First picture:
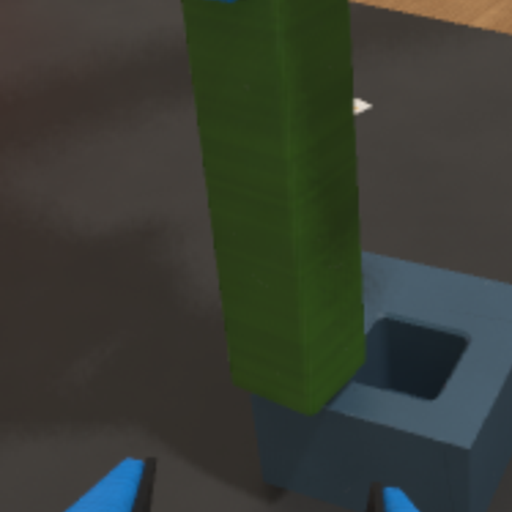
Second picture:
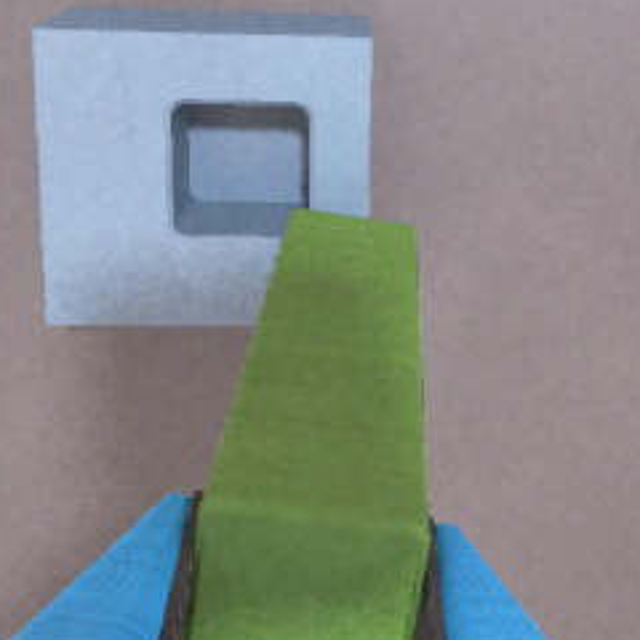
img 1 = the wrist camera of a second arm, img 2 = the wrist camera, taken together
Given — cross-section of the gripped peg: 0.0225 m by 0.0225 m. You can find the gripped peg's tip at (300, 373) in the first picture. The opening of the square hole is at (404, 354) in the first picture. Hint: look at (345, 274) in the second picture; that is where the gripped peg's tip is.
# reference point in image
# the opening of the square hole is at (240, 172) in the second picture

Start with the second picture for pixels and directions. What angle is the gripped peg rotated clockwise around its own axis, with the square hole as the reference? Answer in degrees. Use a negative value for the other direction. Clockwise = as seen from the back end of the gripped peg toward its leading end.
8

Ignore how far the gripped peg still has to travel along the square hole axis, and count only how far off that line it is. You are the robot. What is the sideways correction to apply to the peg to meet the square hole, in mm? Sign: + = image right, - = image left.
-21.1 mm

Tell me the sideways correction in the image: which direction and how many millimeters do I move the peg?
Left, 21.1 mm

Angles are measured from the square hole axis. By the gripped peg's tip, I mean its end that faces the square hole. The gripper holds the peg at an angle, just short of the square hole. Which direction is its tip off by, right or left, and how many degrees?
Right, 2 degrees

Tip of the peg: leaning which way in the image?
Right

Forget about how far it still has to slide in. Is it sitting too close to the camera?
No

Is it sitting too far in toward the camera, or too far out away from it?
Too far out away from it
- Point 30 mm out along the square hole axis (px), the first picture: (400, 249)
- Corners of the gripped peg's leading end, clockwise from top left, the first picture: (234, 385), (289, 335), (363, 362), (311, 416)
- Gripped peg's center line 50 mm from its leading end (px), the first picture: (282, 179)
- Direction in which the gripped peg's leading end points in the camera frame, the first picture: [0.02, 0.85, 0.52]
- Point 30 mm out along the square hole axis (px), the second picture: (224, 219)
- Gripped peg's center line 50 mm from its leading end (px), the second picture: (331, 387)
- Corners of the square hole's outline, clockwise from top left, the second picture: (169, 104), (309, 107), (308, 238), (172, 237)
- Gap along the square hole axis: 0.39 cm
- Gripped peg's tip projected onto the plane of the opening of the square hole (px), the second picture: (346, 267)
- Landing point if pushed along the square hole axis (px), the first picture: (301, 387)
